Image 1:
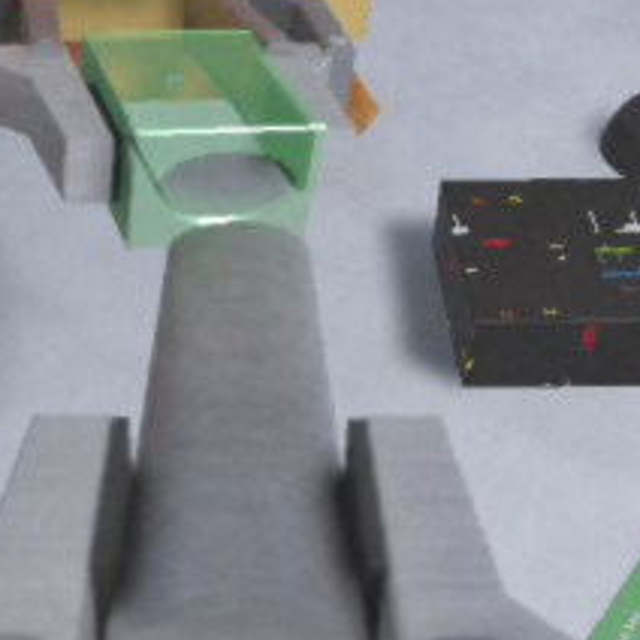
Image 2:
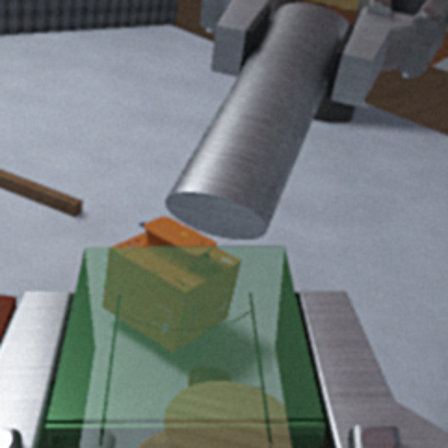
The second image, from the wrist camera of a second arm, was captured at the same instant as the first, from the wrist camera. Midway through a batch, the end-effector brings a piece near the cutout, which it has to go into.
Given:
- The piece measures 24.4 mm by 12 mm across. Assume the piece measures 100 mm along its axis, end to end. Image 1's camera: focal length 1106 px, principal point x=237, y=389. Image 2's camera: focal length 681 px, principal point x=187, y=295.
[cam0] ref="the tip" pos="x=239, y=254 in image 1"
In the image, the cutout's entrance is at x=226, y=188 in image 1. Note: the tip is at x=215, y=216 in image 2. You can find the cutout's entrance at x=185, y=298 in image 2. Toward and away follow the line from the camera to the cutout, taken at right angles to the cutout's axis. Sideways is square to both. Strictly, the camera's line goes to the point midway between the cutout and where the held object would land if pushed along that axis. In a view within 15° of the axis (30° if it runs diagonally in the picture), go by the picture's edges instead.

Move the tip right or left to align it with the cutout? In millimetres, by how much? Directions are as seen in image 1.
Right, 4.1 mm

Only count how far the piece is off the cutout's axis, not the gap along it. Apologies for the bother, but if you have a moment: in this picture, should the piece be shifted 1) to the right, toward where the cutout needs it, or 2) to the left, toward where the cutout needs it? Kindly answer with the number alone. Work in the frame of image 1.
1

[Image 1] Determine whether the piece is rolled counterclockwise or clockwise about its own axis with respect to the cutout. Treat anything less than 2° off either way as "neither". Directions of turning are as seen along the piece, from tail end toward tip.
Counterclockwise

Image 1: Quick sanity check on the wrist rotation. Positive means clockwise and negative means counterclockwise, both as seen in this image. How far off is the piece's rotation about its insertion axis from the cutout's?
-5°
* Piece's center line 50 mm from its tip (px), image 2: x=271, y=102

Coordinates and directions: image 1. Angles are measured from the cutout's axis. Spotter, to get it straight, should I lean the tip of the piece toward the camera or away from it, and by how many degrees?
Toward the camera, 20°

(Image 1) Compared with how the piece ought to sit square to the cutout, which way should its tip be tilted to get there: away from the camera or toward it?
Toward it
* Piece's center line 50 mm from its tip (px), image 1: x=238, y=398
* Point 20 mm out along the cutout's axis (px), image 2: x=184, y=244
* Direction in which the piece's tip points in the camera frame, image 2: [-0.34, 0.69, -0.64]
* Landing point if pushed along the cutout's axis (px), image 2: x=220, y=285
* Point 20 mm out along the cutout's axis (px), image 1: x=261, y=245

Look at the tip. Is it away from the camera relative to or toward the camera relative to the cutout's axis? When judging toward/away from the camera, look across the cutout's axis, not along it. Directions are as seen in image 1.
Toward

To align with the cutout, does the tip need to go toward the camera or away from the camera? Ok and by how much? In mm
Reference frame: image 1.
Away, 6.4 mm
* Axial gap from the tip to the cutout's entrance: 26.9 mm
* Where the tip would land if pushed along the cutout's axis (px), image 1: x=193, y=175

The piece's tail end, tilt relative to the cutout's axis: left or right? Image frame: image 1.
Left

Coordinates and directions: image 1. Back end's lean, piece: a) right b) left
b
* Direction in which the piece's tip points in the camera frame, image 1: [0.00, -0.48, 0.88]

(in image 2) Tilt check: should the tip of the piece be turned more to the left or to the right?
right

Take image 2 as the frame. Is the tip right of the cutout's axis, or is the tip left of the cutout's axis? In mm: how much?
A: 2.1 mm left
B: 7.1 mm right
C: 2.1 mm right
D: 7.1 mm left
B

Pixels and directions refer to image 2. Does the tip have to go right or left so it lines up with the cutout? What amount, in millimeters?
Left, 7.1 mm
